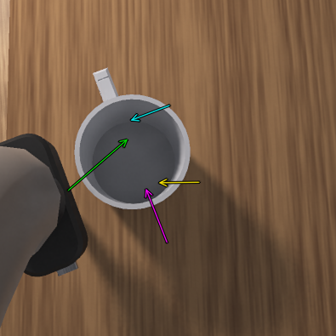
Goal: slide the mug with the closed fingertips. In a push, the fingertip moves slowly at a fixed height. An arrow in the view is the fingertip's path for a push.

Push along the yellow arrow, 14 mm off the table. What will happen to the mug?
It slides, and turns clockwise by about 15° (seen from above).

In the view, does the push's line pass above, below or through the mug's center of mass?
Below it

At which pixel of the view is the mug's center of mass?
(130, 151)

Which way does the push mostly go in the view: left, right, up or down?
left

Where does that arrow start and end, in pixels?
From (199, 182) to (159, 182)
